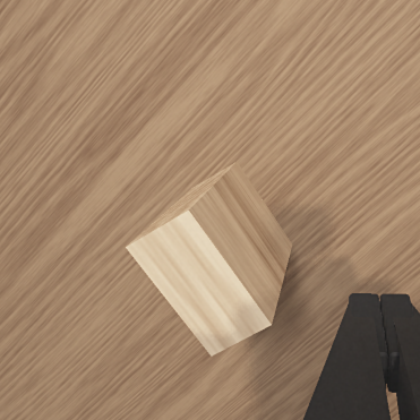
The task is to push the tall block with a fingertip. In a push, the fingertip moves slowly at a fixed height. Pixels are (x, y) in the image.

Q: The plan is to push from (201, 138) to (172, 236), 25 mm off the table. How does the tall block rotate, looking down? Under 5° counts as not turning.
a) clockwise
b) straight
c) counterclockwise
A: c

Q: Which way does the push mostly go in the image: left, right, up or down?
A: down
